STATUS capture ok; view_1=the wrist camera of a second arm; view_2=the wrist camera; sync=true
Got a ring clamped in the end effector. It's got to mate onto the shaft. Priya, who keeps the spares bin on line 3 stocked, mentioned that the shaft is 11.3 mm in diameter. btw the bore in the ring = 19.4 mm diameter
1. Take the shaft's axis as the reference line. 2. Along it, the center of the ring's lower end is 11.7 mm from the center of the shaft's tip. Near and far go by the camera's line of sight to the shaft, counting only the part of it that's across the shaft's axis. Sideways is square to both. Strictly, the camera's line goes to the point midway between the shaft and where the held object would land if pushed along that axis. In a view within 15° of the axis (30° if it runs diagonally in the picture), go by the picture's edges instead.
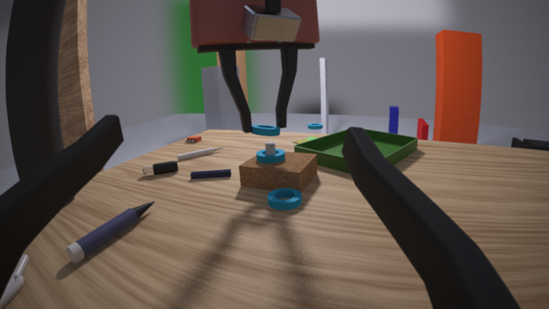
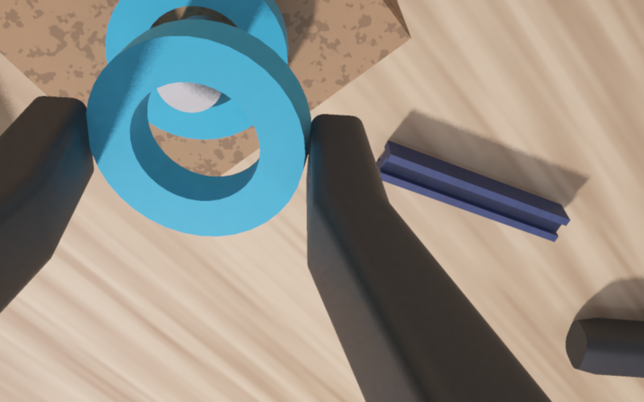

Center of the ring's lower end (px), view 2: (208, 122)
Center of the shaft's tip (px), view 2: (188, 81)
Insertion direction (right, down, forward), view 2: [-0.02, -0.53, 0.85]
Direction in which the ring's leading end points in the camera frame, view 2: [0.12, -0.53, 0.84]
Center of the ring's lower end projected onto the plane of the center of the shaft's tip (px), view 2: (216, 92)
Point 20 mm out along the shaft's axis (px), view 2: (169, 136)
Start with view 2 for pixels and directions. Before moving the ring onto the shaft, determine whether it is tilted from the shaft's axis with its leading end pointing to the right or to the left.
Right
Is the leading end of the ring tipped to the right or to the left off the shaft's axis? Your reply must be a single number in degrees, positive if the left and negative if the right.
-7.9
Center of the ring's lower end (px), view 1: (265, 133)
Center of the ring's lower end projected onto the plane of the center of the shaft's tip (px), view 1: (265, 143)
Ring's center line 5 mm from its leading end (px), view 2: (199, 136)
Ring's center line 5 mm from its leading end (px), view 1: (265, 129)
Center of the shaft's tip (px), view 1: (270, 143)
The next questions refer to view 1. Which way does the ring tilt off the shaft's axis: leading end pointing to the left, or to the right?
Left
